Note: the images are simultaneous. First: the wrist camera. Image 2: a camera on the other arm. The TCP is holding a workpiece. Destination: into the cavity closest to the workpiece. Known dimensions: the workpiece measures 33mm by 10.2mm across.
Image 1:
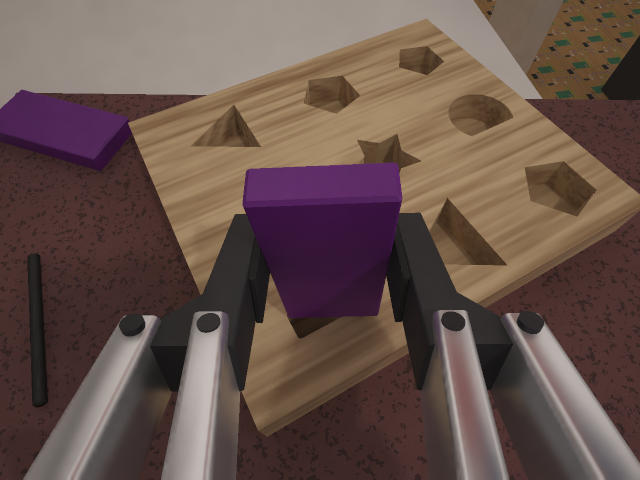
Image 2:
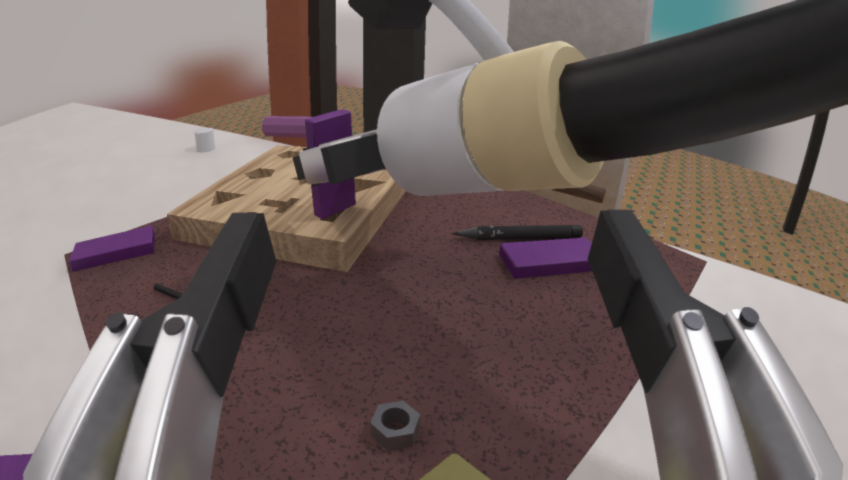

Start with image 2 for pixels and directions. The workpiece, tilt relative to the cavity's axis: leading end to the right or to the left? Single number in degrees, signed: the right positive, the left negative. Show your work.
Leading end at (335, 210)
50 mm back along its center line: (330, 147)
If it were straight, that would be at (332, 146)
The difference has a component of 2.0 px to the left
At about 1.42 px/mm, that's 2.0 / 1.42 = 1.4 mm
Its back end leans asin(1.4 / 50) = 2° that way, so its leading end points to the right
Answer: 2
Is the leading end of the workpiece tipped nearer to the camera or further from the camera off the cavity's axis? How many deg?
3 degrees further
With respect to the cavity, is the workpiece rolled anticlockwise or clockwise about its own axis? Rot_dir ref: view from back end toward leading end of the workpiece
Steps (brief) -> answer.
Across its leading end, its midline runs from (318, 217) to (351, 203)
Matched to the cavity, that would run from (327, 220) to (343, 201)
So it's rolled about 29° clockwise
Answer: clockwise
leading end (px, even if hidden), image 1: (332, 304)
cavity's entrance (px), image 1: (332, 305)
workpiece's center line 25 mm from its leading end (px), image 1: (330, 276)
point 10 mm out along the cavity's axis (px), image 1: (333, 294)
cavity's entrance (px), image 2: (335, 211)
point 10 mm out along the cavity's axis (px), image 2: (334, 199)
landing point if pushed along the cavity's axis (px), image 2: (335, 211)
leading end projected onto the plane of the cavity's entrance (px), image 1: (332, 305)
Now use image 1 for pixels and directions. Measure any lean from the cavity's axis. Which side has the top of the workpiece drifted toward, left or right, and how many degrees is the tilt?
Left, 3°
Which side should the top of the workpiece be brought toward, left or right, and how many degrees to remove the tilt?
Right, 3°
